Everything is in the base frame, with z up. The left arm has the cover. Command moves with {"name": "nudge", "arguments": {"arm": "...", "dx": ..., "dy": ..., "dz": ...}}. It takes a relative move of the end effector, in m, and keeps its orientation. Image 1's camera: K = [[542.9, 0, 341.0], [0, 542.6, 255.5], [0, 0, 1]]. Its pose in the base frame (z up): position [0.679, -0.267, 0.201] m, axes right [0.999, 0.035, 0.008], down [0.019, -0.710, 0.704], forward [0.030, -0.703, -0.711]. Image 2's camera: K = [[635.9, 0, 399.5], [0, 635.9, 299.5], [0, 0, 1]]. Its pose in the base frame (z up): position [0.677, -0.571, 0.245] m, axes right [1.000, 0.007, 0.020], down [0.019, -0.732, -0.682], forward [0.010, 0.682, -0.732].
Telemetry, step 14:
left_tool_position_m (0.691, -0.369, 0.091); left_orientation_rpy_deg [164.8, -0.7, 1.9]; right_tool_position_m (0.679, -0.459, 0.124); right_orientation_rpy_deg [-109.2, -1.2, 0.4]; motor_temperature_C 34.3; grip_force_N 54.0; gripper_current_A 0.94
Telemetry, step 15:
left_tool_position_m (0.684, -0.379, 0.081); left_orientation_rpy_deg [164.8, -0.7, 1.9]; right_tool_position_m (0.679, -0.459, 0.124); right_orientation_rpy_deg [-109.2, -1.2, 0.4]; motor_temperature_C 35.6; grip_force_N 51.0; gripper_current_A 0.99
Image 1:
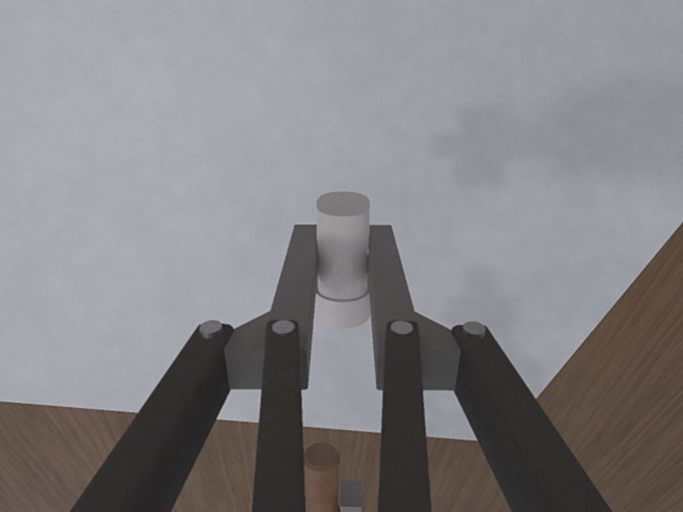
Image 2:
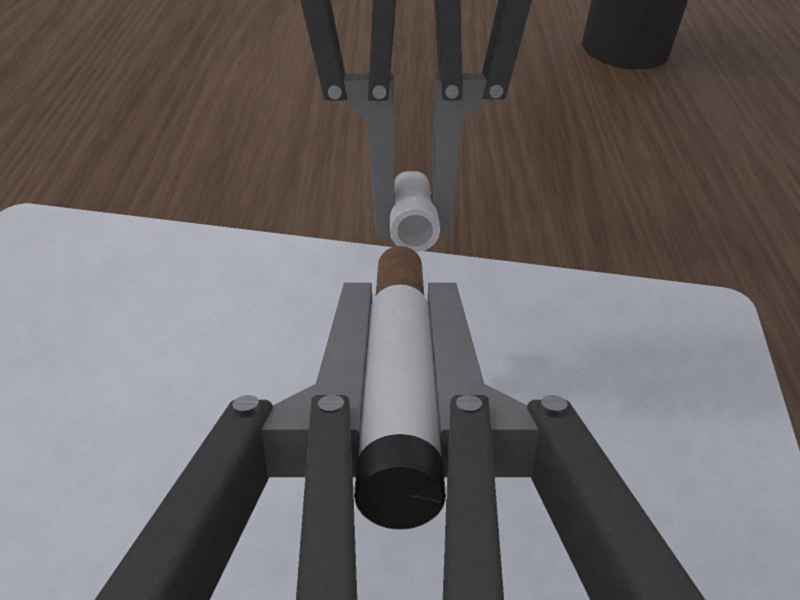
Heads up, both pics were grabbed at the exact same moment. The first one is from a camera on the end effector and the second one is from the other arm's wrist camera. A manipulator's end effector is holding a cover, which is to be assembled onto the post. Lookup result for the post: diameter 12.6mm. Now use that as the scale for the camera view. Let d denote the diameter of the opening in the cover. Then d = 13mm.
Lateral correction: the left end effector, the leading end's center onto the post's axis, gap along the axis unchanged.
{"name": "nudge", "arguments": {"arm": "left", "dx": -0.006, "dy": 0.003, "dz": 0.009}}
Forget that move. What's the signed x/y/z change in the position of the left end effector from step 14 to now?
(-0.007, -0.010, -0.010)
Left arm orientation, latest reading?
[164.8, -0.7, 1.9]
